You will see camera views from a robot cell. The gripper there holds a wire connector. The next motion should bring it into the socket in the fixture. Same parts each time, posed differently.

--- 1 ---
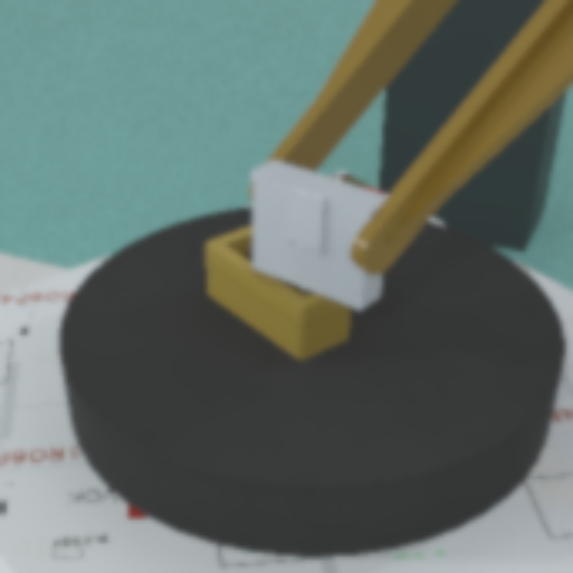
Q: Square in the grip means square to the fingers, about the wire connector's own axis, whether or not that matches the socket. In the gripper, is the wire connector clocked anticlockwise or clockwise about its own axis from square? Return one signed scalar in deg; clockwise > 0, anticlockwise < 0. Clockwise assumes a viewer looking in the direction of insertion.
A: -14

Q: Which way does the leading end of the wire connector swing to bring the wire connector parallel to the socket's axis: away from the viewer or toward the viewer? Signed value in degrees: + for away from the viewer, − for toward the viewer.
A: 2

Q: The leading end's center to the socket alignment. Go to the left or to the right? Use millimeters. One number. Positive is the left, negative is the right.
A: 10.0

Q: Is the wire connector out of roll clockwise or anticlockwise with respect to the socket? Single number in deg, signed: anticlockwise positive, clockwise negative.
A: 14

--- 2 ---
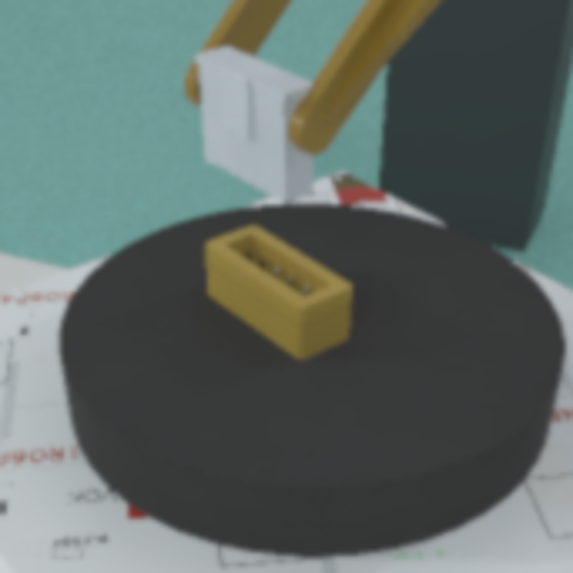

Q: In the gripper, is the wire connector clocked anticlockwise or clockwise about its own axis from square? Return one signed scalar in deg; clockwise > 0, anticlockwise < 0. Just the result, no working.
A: 4

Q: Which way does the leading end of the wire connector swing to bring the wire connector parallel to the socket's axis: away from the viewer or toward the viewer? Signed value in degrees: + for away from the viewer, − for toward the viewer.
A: 1

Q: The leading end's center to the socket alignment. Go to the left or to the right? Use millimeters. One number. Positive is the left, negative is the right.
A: -4.6

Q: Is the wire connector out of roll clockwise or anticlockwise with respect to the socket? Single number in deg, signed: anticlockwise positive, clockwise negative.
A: -1

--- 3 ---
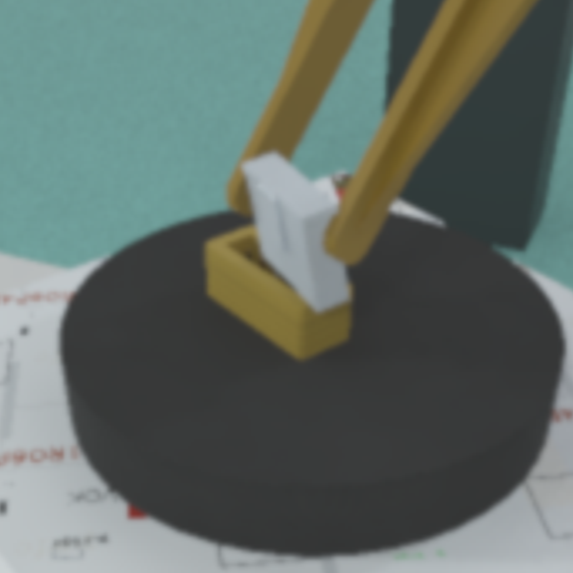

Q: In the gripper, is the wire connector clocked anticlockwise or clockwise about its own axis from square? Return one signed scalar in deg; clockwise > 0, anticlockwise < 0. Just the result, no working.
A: 14

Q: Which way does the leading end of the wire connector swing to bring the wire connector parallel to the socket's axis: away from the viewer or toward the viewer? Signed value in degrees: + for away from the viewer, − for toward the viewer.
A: -2

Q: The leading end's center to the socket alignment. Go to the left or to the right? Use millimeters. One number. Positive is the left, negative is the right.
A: 7.2

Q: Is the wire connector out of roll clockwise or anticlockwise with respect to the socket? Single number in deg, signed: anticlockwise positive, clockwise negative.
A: -14

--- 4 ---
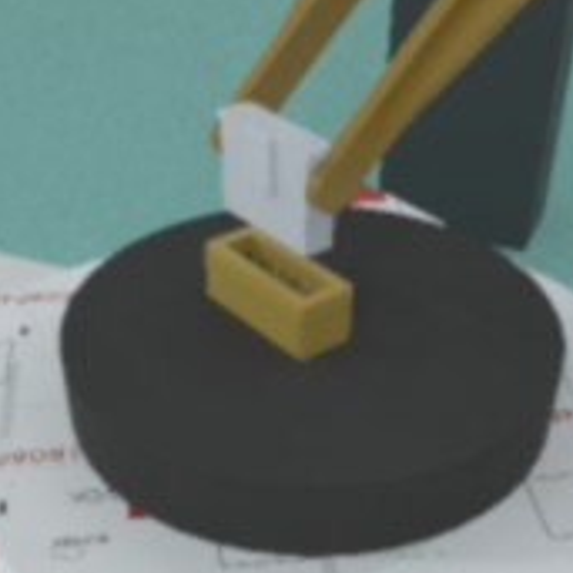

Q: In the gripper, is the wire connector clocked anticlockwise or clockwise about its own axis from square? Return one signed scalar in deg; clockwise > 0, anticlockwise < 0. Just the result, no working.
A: 0

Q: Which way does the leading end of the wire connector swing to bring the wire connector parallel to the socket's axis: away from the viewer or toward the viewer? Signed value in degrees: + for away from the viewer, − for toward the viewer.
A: 0

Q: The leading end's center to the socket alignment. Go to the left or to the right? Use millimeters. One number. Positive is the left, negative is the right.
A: 0.0

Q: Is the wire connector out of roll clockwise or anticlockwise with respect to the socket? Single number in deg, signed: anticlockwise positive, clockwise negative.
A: 0

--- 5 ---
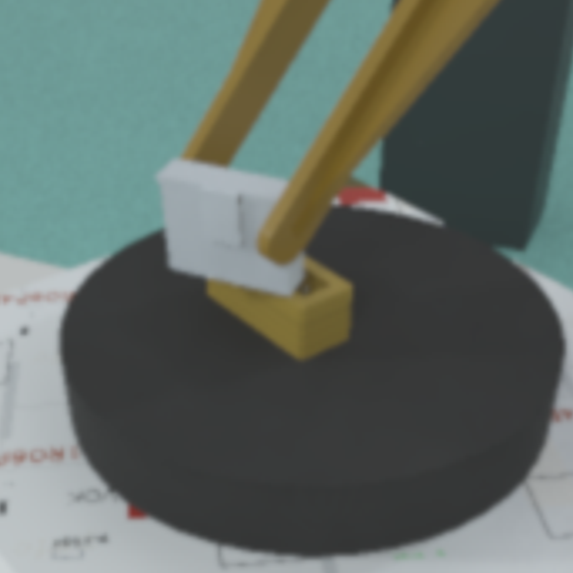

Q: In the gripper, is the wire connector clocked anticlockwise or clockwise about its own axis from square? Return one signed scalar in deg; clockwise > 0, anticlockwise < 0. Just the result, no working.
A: -27

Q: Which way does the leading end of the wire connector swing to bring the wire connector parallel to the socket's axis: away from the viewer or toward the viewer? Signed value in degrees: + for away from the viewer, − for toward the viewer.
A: -3

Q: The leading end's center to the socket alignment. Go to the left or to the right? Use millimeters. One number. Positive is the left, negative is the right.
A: -10.3

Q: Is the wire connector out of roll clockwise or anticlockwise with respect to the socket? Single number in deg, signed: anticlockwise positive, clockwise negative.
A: 27

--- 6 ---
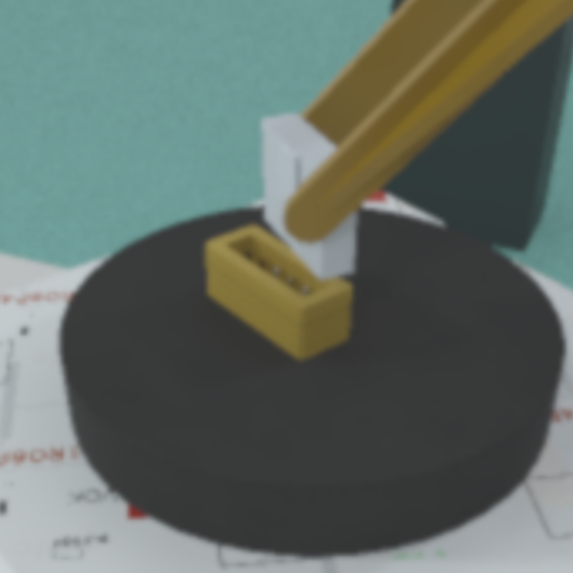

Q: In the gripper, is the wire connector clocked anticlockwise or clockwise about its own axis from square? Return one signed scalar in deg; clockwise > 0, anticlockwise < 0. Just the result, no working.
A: -25

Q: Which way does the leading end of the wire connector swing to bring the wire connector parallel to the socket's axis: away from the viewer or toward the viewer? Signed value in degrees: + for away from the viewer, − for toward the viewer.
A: 0

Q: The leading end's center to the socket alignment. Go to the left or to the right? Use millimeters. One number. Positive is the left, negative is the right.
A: 7.6

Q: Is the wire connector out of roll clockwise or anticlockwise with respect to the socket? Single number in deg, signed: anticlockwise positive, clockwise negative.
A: -14

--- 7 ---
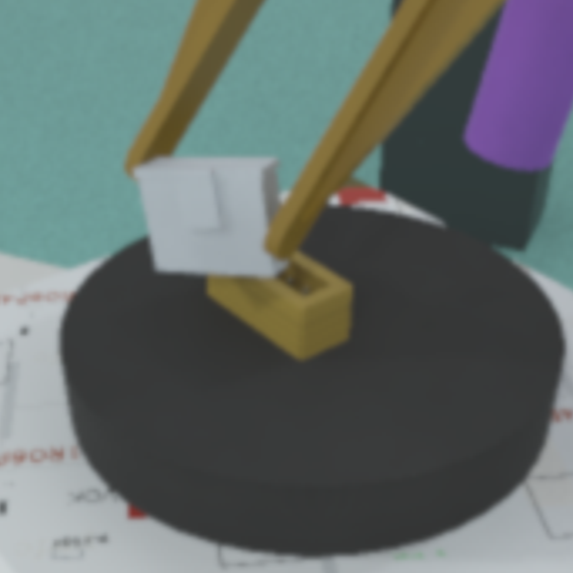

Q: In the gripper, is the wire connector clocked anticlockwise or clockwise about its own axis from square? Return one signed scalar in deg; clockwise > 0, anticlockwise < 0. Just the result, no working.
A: -9

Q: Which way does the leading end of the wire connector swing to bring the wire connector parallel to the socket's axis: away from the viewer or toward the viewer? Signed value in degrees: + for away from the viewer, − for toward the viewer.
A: 9

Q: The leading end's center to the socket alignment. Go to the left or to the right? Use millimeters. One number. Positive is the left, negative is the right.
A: -13.8

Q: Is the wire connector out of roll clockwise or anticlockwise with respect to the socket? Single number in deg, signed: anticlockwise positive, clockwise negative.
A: 27

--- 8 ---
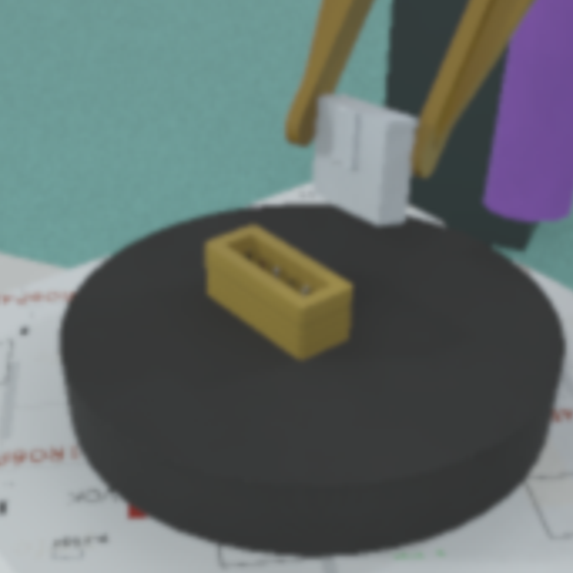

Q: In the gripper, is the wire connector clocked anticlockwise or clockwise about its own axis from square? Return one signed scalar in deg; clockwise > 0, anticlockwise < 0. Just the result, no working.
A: 32

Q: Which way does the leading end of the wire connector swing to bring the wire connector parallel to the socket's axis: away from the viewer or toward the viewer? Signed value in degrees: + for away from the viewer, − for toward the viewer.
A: 11

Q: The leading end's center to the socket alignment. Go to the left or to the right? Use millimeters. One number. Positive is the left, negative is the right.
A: 20.8

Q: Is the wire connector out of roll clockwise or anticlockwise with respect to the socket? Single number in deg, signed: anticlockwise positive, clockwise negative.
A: -10
